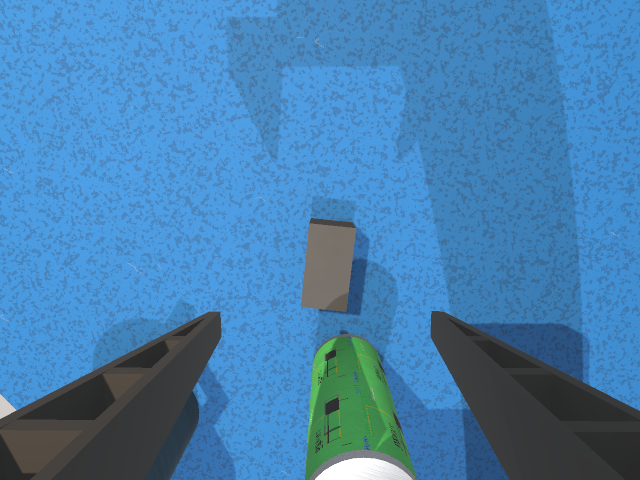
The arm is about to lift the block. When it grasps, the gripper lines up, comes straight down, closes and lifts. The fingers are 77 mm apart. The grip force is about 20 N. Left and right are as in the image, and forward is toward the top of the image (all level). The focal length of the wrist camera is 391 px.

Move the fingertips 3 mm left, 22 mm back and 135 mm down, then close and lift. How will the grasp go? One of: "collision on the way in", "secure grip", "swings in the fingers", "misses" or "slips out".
secure grip

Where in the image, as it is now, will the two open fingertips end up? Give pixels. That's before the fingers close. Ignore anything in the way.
[267, 284] and [374, 284]

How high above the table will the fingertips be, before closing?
12 mm

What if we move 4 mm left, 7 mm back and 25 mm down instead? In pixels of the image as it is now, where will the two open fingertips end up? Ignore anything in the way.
[226, 318] and [404, 318]

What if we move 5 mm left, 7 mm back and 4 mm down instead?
[211, 336] and [414, 336]

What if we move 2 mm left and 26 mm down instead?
[233, 302] and [410, 302]

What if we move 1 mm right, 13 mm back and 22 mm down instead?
[239, 333] and [418, 333]

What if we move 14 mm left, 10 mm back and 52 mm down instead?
[220, 304] and [373, 304]

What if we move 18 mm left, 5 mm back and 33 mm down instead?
[200, 308] and [370, 308]

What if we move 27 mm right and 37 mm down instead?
[301, 294] and [469, 294]

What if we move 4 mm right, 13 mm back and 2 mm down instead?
[233, 354] and [438, 354]
